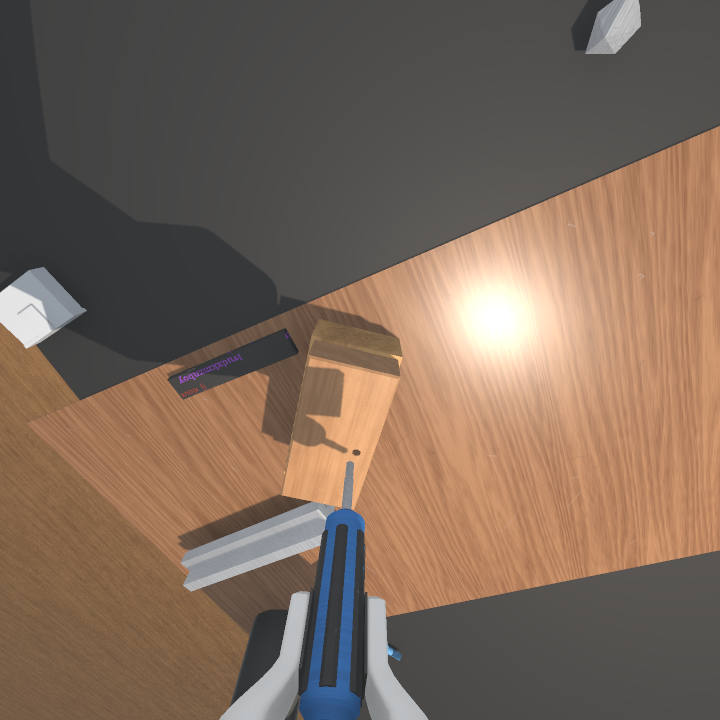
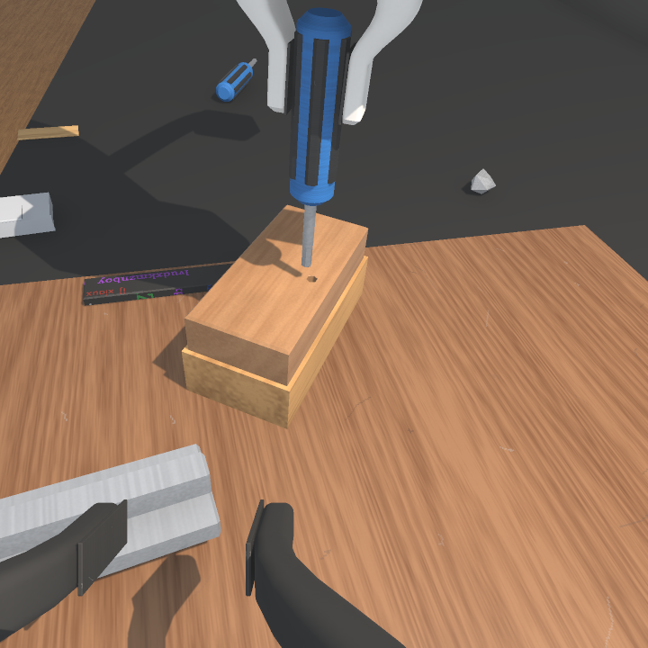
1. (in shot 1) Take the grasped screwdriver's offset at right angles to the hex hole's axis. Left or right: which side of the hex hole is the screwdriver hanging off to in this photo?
left
